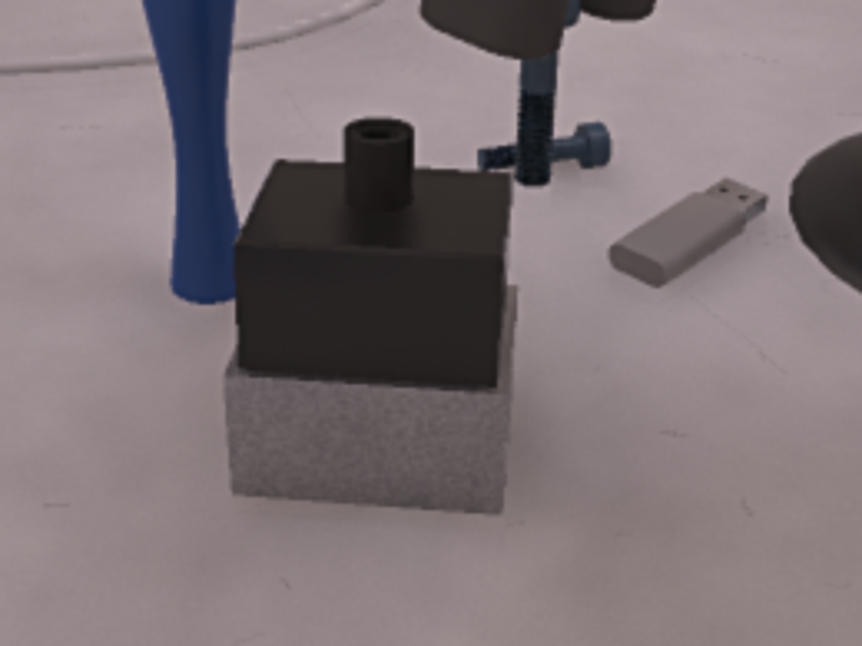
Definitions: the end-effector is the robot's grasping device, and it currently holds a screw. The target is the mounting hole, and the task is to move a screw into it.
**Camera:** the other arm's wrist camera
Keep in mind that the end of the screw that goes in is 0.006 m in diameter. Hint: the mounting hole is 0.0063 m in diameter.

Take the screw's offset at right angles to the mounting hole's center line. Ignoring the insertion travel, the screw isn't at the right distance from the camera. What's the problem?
It's too close to the camera.
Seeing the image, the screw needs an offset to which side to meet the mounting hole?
The left
